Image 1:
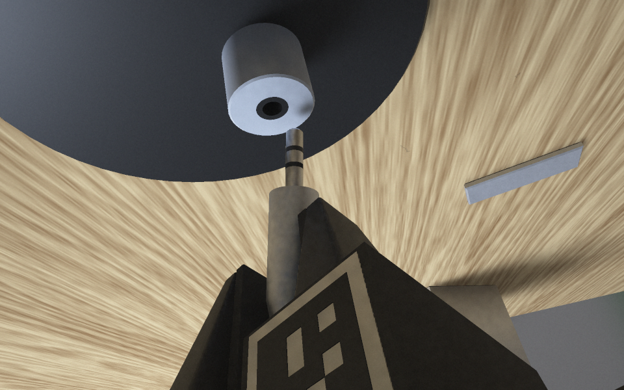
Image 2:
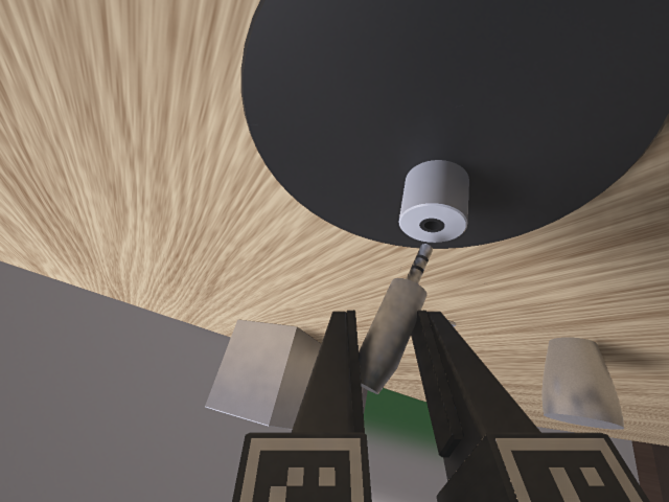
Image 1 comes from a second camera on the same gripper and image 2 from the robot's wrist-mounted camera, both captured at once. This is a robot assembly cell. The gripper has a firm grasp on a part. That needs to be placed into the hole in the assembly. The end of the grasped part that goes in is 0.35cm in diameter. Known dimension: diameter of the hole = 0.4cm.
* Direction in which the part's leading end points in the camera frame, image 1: [-0.01, -0.94, 0.35]
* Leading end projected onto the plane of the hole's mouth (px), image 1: (291, 118)
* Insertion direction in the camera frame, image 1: [-0.19, -0.84, 0.50]
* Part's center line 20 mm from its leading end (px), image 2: (400, 308)
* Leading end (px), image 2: (427, 246)
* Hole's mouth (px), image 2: (431, 225)
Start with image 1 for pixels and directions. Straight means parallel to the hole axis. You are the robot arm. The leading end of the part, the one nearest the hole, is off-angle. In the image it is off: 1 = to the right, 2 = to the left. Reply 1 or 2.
1
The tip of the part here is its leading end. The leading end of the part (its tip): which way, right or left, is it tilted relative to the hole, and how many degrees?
Right, 11°
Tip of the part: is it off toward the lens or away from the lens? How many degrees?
Toward the lens, 9°
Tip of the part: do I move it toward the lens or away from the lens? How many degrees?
Away from the lens, 9°
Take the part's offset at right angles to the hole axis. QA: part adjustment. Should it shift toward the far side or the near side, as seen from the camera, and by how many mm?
Near side, 4.0 mm
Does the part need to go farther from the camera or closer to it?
Closer to the camera, by 4.0 mm.
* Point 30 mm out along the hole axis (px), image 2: (421, 334)
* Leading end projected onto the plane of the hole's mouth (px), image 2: (428, 236)
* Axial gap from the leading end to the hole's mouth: 3.5 mm
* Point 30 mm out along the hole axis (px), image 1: (298, 243)
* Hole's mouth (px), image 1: (272, 108)
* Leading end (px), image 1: (294, 130)
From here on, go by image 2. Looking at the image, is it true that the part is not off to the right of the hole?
Yes
